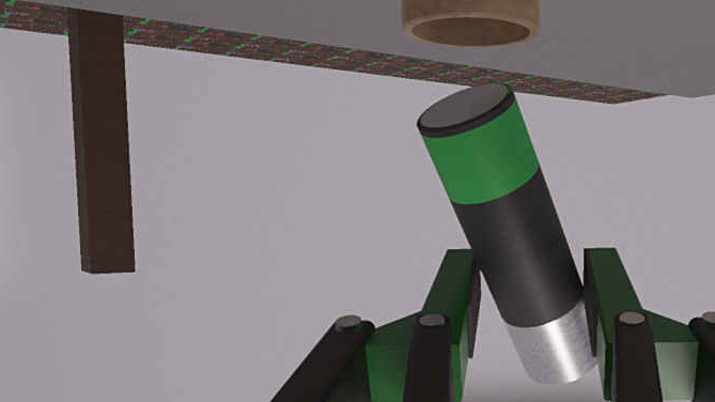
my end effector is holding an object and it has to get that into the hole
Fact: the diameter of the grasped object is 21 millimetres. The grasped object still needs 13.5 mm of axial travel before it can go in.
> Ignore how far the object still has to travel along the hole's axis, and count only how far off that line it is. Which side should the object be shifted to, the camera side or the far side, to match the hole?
The camera side, 3.7 mm.
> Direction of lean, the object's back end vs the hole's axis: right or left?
Right
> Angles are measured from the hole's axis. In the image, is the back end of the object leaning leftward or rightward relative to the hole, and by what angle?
Rightward, 20°
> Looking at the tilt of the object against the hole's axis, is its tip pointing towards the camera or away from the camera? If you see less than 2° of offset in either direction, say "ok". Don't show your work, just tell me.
Towards
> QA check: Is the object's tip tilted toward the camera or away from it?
The tip is tilted 28° toward the camera.
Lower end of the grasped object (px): (463, 104)
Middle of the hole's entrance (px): (471, 32)
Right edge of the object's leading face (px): (512, 87)
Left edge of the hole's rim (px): (411, 31)
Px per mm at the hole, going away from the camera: 1.2
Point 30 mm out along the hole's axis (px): (473, 185)
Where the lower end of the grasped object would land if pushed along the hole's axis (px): (462, 37)
